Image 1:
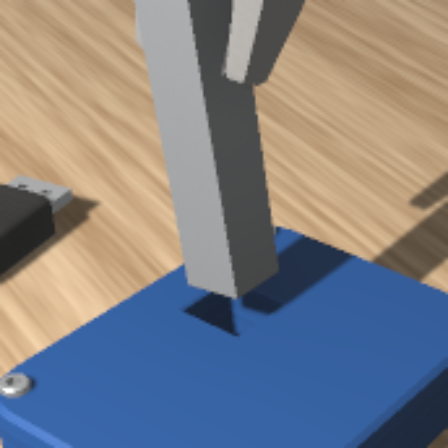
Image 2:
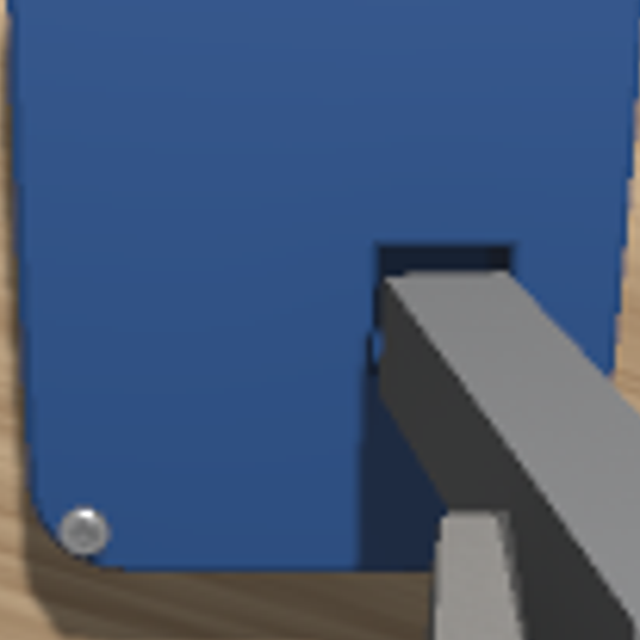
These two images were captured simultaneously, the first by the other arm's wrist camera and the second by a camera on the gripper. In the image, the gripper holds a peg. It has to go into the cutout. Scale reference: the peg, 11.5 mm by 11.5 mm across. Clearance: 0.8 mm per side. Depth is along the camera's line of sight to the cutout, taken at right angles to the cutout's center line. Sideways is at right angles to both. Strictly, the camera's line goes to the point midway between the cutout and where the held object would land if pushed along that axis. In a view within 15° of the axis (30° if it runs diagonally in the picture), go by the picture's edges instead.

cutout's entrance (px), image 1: (233, 305)
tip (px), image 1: (234, 279)
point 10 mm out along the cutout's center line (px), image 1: (231, 258)
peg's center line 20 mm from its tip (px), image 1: (216, 174)
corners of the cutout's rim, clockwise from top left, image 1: (181, 309), (229, 278), (284, 302), (237, 335)
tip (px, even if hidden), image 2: (441, 331)
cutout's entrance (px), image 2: (442, 313)
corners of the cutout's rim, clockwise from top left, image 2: (376, 247), (514, 249), (505, 376), (371, 376)
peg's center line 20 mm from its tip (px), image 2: (508, 419)
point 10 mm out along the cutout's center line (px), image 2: (456, 351)
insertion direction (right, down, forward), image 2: [0.00, -0.43, 0.90]
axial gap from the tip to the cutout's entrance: 6.2 mm
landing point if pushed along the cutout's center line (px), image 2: (432, 308)
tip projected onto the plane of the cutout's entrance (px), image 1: (235, 308)
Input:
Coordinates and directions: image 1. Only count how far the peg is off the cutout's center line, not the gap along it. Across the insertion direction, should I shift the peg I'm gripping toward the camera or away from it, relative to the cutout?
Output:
I should shift it away from the camera.
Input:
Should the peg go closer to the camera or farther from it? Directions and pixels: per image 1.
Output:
Farther
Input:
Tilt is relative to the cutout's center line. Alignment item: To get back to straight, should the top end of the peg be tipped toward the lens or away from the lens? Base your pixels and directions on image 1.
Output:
The top end should be tipped 6° toward the lens.
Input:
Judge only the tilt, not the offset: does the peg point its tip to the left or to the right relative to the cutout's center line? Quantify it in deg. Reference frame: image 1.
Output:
6 degrees right
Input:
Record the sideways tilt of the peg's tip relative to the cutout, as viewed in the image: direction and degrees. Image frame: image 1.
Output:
Right, 6°
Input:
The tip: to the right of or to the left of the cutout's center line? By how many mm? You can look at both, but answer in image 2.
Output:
0.7 mm left
